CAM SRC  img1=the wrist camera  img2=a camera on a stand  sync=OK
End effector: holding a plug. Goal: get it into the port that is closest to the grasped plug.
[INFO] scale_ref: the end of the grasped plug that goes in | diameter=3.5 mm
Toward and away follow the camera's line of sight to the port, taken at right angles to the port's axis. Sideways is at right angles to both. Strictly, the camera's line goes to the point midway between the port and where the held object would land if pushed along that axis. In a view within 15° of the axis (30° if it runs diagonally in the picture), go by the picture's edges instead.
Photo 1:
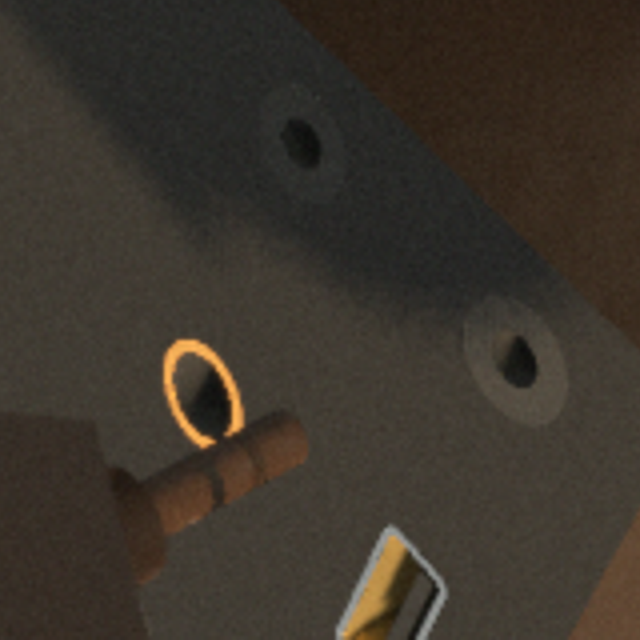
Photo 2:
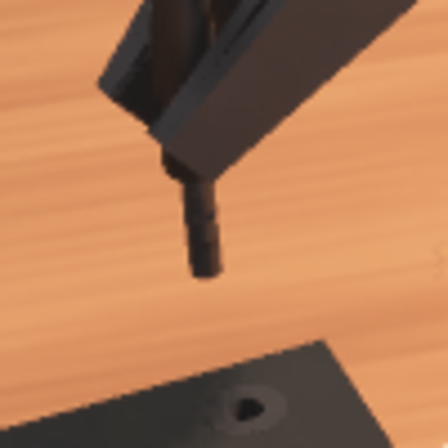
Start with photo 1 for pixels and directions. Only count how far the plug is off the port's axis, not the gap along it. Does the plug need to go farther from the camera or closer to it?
Closer to the camera, by 1.4 mm.
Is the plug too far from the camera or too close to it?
Too far from the camera, by 1.4 mm.
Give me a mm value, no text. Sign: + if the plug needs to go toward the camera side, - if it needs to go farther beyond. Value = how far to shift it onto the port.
1.4
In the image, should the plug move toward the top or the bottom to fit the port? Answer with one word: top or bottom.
bottom
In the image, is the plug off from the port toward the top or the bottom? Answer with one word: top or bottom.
top
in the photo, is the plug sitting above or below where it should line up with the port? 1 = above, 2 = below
1
